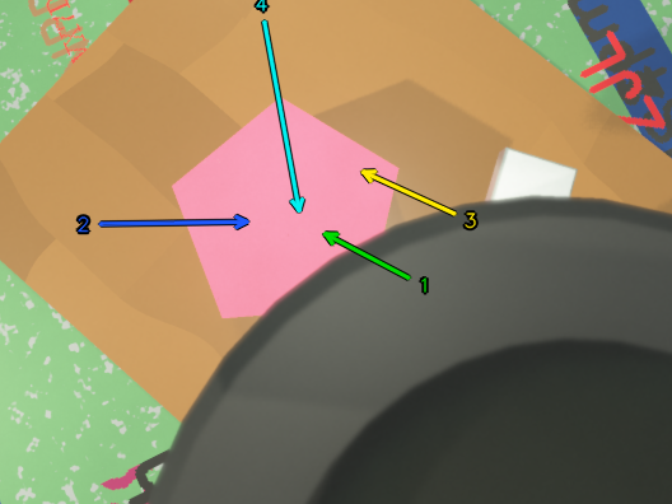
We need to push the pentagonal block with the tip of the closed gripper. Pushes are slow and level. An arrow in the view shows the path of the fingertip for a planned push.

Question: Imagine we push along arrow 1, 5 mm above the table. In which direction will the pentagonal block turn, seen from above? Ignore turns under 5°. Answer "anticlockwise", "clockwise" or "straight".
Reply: straight
